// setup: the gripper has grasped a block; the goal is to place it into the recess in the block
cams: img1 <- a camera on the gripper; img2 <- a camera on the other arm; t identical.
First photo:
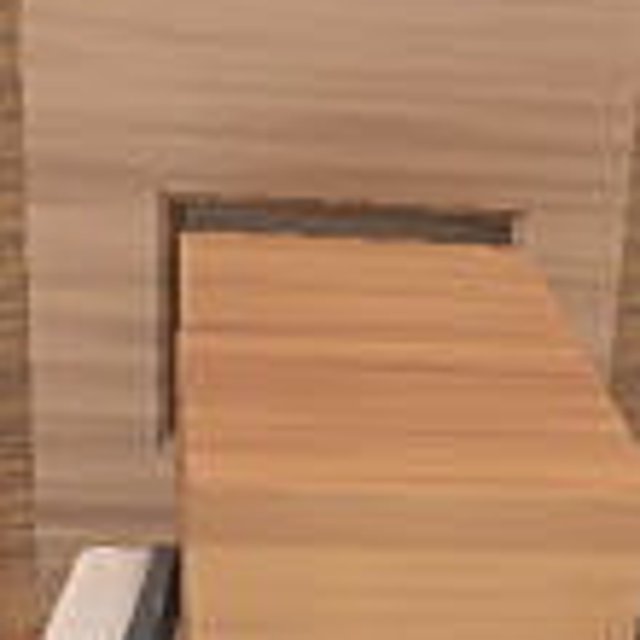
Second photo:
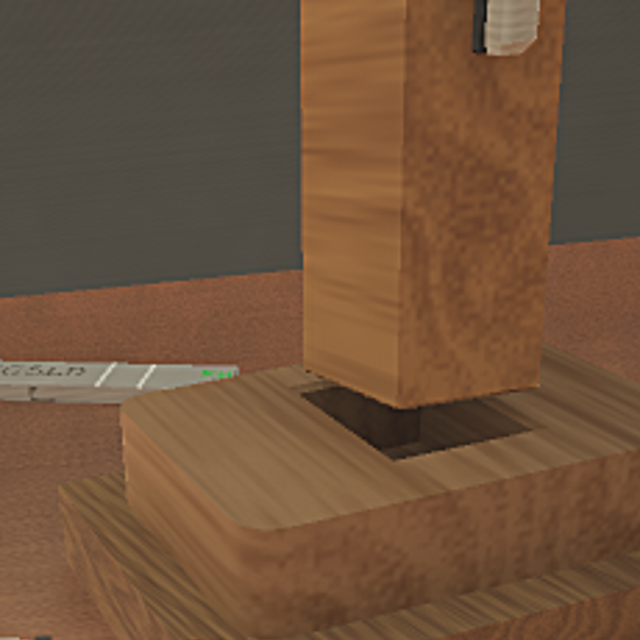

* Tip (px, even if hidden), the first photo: (346, 355)
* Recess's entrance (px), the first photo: (336, 333)
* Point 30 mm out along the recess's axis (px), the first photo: (323, 418)
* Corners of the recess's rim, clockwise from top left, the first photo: (167, 201), (514, 221), (495, 458), (167, 440)
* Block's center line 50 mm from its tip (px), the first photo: (392, 542)
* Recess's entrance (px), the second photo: (411, 406)
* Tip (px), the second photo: (414, 380)
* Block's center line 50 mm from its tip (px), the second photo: (421, 99)
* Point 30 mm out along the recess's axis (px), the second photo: (420, 249)
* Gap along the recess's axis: 4.5 mm
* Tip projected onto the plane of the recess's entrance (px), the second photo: (412, 402)
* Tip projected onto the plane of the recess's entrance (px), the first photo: (348, 344)
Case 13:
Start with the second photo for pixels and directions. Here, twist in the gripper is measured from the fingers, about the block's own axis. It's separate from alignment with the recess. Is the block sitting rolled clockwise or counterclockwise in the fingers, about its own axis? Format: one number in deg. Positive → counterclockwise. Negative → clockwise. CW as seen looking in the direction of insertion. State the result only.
-3.3
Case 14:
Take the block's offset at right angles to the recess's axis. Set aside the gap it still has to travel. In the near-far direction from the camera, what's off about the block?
It's too far from the camera.
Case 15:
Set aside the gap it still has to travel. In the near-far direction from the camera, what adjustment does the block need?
Move it nearer the camera.
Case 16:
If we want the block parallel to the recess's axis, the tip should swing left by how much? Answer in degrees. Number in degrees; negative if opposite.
1.7
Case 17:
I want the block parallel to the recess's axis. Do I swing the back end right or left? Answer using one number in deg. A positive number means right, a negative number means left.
1.7
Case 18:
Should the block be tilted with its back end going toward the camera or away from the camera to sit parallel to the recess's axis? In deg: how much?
Toward, 7.5°
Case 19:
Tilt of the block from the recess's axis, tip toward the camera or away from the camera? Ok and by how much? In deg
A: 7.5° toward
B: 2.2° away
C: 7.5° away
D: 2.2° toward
A
